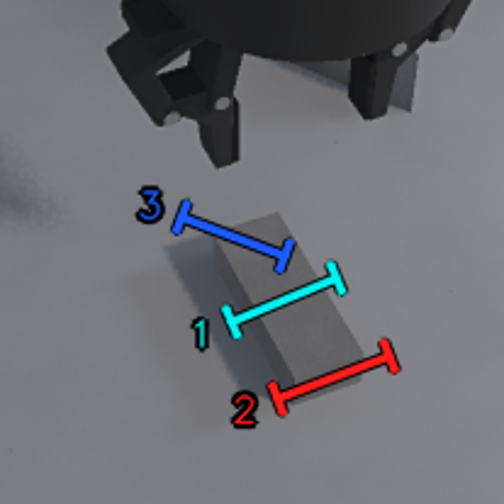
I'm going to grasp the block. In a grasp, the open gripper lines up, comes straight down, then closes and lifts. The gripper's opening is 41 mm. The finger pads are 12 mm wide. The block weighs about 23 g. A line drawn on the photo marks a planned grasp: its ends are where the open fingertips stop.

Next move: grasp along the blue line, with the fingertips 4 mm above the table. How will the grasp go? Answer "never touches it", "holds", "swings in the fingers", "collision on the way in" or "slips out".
collision on the way in
